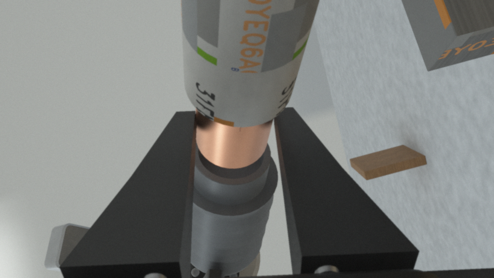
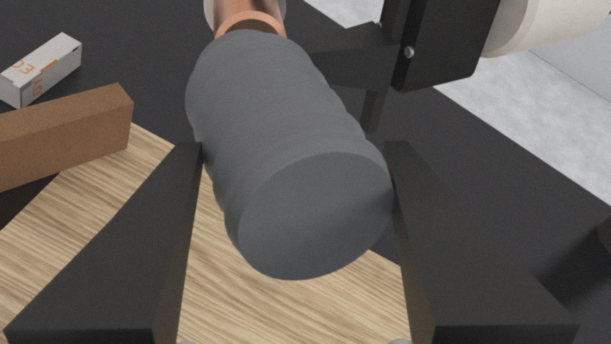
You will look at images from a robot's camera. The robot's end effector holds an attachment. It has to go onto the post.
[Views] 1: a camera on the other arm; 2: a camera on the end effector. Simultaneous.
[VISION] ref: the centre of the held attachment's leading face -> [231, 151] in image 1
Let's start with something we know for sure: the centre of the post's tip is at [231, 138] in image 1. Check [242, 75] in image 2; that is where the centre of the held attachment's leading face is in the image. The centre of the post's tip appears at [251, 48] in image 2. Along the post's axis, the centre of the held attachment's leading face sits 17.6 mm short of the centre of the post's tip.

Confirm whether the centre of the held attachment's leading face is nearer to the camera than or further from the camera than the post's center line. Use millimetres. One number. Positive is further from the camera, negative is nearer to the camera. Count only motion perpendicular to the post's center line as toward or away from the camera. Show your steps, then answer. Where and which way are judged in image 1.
Image 1: leading end at [231, 151], post at [231, 138]
Image 2: leading end at [242, 75], post at [251, 48]
Let g be the gap along the axis, d the offset away from image 1's camera, and s the offset to the right in image 1
s ≈ 0.5 mm
In image 1 it looks 5.0 mm out along the axis: 0.49 g - 0.87 d = 5.0
In image 2 it looks -4.2 mm across the axis (right is positive): -1.0 d - 0.06 s = -4.2
Solving: g = 17.6 mm, d = 4.2 mm
Answer: 4.2
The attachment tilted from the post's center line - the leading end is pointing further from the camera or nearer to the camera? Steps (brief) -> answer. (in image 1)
Leading end at [231, 151]
50 mm back along its center line: [223, 217]
If it were straight, that would be at [225, 199]
The difference has a component of 18.5 px nearer to the camera
At about 1.98 px/mm, that's 18.5 / 1.98 = 9.3 mm
Its rear end leans asin(9.3 / 50) = 11° that way, so its leading end points further from the camera
Answer: further
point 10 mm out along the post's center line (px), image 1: [230, 151]
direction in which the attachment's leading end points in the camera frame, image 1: [0.10, -0.64, -0.76]
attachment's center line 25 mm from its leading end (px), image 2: [263, 115]
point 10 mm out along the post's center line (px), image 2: [253, 61]
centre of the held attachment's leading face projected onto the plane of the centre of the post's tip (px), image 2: [239, 50]
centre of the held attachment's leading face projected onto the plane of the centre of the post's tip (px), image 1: [234, 129]
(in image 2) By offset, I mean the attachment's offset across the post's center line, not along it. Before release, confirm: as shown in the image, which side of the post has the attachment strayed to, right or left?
Left
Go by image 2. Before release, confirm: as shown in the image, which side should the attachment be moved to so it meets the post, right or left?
Right
